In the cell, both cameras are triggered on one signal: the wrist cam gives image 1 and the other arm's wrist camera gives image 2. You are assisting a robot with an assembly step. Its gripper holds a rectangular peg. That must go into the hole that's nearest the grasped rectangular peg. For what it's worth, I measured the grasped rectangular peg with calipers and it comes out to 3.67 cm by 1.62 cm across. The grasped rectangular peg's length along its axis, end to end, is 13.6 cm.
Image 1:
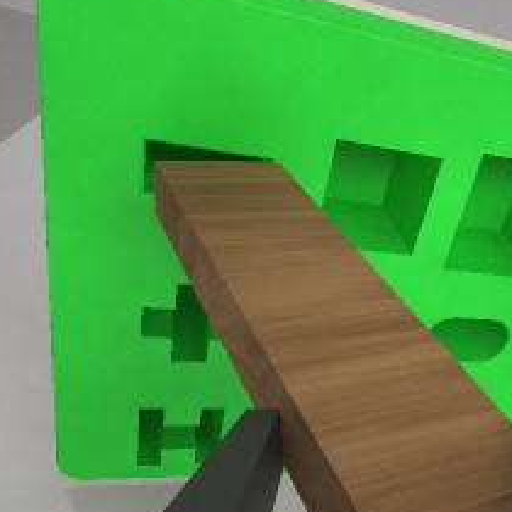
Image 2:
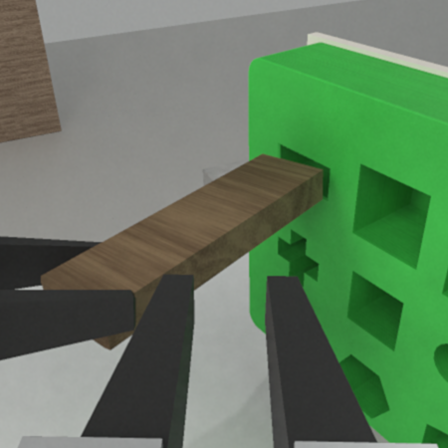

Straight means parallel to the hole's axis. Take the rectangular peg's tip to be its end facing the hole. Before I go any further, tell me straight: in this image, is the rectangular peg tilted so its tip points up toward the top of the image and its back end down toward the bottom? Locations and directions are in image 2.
Yes

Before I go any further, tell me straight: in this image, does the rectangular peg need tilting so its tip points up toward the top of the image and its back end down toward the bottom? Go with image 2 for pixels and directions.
No

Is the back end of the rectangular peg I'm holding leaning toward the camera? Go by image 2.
Yes.

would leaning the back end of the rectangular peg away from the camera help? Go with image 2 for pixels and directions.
yes

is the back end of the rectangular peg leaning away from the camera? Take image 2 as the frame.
no

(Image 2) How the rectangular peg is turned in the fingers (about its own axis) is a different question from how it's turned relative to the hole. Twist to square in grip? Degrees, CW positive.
-14.3°

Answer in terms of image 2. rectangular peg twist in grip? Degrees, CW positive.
+14.3°

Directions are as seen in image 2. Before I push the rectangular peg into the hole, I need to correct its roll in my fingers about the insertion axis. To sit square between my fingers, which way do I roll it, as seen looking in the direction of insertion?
Counterclockwise

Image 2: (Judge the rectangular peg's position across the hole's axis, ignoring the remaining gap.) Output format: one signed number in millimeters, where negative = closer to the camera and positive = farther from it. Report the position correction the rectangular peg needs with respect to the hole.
2

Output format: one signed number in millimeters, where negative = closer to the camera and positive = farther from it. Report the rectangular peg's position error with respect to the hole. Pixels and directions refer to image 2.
-2

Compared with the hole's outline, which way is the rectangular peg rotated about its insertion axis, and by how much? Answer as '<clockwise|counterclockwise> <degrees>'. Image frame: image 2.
counterclockwise 3.7

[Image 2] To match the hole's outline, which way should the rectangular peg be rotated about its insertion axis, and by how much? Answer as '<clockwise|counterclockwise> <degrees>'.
clockwise 3.7
